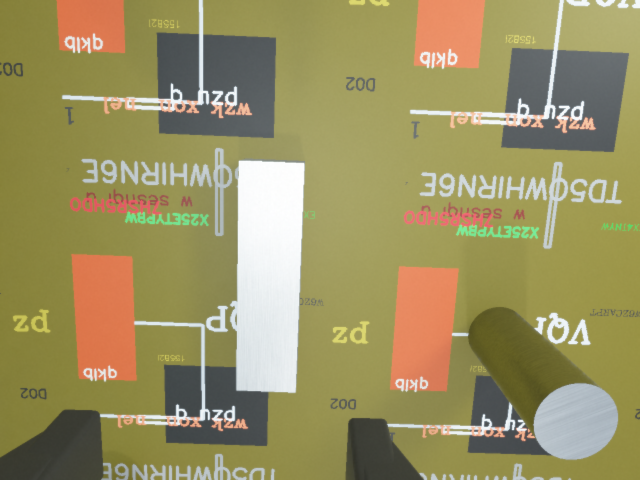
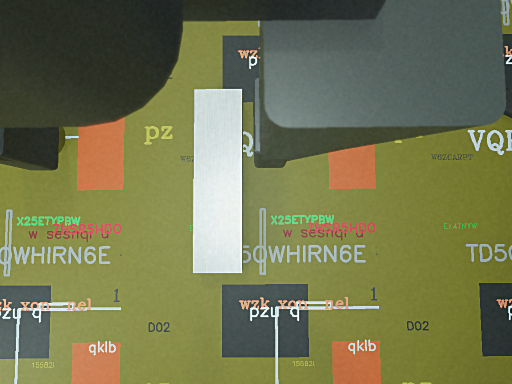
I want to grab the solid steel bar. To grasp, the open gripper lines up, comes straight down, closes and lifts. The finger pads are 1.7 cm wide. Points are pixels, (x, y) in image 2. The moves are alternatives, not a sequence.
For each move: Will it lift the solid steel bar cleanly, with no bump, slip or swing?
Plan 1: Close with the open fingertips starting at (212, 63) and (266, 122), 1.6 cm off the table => No
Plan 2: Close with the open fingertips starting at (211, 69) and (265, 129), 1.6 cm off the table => No
